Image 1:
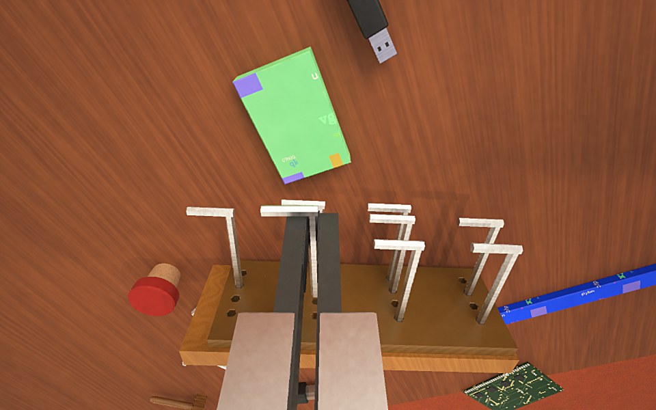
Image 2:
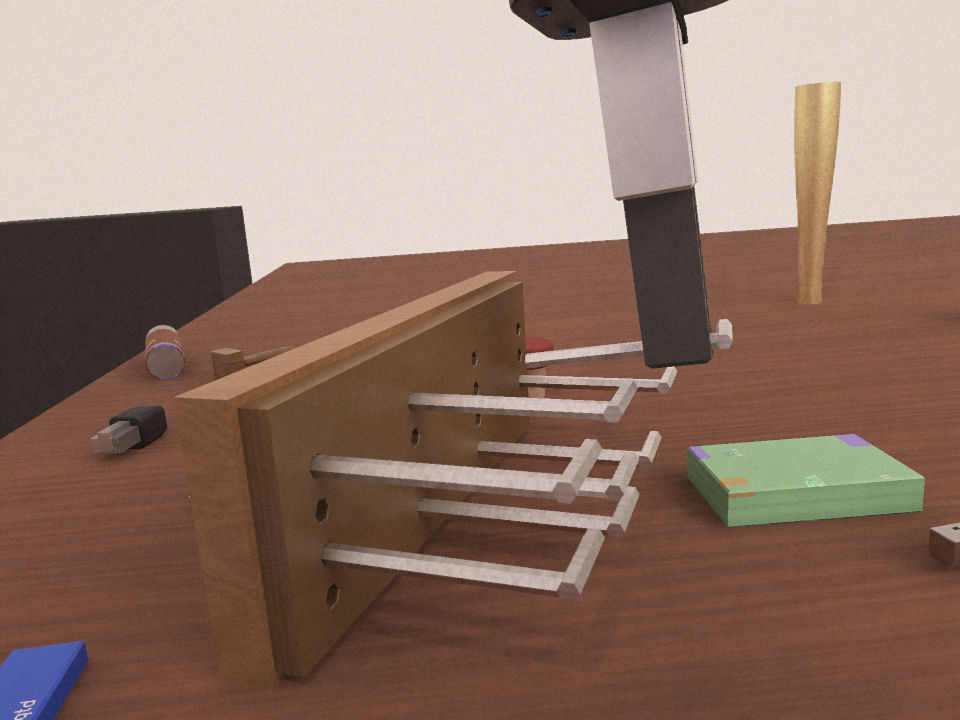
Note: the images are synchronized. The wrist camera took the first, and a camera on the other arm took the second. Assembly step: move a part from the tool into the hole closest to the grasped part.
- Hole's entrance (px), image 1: [315, 315]
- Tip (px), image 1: [315, 294]
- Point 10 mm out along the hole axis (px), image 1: [316, 303]
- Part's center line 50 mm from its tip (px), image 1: [312, 227]
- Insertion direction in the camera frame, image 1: [-0.05, 0.83, 0.56]
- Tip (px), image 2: [526, 360]
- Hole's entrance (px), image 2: [474, 359]
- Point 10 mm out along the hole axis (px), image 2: [503, 359]
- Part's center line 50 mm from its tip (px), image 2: [688, 343]
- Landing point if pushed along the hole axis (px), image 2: [475, 359]
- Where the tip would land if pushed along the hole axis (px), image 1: [314, 315]
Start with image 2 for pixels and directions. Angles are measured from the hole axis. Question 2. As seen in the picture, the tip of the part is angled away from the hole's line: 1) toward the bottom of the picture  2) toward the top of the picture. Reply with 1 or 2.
1
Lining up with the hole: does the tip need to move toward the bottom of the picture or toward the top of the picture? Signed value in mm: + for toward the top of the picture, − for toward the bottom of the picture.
0
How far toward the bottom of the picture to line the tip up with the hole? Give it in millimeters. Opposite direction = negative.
0
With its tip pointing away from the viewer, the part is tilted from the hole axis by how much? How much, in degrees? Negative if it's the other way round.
-1
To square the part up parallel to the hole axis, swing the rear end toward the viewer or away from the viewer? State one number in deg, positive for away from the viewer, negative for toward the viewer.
-1
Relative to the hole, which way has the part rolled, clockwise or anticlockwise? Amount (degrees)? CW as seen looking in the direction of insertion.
Unclear from this view: somewhere between 15° clockwise and 14° anticlockwise. A closer look or another angle would help.
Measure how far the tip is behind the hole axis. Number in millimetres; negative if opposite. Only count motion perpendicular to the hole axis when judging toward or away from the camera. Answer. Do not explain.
1
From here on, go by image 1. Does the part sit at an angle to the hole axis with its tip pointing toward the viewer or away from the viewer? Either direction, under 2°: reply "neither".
Away
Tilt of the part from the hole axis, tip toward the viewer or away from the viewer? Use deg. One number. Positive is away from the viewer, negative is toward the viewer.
7
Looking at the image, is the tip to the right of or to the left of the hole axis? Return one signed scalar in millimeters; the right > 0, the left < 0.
-1
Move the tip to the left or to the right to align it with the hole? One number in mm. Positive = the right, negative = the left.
1
